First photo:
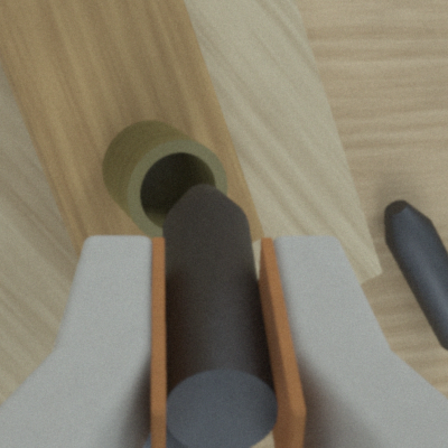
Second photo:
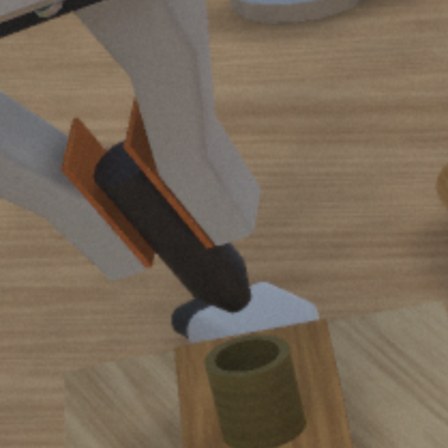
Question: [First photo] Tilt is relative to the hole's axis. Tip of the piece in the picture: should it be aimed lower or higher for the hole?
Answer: lower
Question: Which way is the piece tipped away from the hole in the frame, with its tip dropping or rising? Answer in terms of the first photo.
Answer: rising
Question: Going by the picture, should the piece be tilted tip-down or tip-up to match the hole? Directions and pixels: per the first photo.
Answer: tip-down
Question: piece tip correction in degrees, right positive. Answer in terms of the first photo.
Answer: -16
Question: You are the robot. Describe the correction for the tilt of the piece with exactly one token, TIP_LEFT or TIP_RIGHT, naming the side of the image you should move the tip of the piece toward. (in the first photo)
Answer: TIP_LEFT
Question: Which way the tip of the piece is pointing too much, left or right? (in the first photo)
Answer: It points too much to the right.
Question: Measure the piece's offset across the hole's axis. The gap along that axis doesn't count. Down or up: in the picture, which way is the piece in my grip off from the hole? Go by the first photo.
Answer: up
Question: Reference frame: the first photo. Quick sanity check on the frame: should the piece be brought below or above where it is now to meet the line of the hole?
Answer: Below
